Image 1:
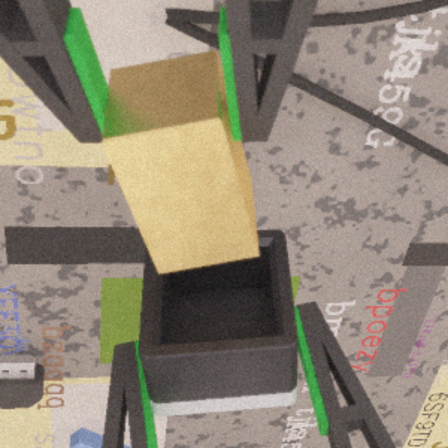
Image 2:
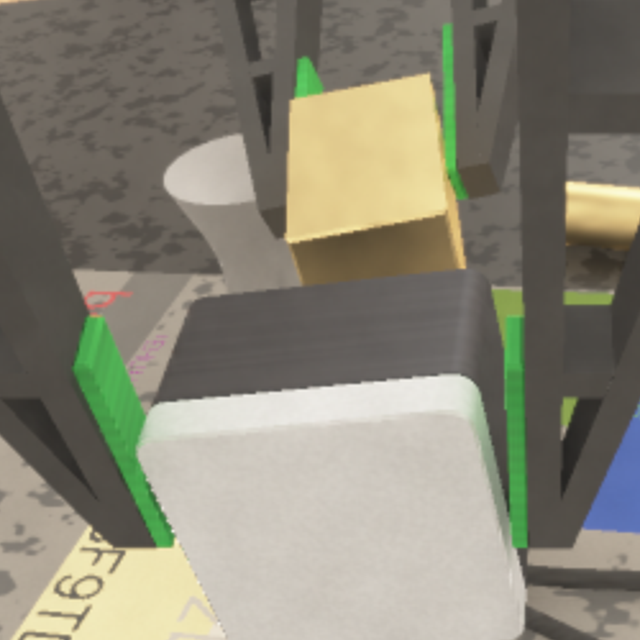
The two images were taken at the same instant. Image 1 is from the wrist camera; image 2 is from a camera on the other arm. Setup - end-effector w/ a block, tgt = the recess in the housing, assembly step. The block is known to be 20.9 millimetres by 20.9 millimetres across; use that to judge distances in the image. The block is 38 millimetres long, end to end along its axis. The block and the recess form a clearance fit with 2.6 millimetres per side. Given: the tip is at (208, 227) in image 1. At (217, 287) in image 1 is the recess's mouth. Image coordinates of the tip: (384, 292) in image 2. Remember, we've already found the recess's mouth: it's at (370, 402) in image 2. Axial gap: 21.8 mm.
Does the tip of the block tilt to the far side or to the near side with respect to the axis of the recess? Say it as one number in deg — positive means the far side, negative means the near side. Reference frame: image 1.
+1
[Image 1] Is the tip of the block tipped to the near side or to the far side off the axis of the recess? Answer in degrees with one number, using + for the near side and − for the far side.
-1
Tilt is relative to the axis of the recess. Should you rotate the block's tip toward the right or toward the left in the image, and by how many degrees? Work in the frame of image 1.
Toward the left, 9°
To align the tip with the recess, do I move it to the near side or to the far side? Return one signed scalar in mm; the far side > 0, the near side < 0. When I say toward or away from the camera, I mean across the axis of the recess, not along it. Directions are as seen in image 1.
+0.8
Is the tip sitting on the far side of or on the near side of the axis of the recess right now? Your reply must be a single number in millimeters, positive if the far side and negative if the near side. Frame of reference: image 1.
-0.8
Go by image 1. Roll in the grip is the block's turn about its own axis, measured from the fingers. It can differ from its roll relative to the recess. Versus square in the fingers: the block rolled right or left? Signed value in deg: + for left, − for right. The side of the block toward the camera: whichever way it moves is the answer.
-6
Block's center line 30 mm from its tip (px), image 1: (173, 125)
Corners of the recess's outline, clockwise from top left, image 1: (163, 249), (268, 241), (277, 330), (159, 339)
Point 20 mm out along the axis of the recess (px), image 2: (389, 305)
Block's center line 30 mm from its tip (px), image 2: (377, 176)
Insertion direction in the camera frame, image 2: [-0.03, 0.72, -0.70]
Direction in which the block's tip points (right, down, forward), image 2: [0.12, 0.72, -0.69]
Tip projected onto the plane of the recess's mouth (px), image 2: (363, 396)
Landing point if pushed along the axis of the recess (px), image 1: (214, 290)
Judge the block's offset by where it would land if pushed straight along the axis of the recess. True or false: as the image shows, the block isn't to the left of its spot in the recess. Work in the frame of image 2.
False
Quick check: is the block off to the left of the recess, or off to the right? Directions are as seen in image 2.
It's off to the left.
